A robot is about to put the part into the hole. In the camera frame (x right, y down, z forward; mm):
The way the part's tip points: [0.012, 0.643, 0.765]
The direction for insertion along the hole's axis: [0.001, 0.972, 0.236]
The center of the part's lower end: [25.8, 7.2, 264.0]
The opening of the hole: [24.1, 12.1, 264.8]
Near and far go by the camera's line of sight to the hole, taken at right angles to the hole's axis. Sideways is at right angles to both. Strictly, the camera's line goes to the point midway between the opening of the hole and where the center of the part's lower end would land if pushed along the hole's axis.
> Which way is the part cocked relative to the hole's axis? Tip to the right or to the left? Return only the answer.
left

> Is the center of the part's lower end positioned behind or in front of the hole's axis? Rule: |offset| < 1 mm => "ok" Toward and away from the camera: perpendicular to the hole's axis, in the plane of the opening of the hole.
ok

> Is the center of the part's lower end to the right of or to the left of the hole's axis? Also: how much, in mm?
2 mm right

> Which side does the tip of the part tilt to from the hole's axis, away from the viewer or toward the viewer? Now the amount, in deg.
36° away
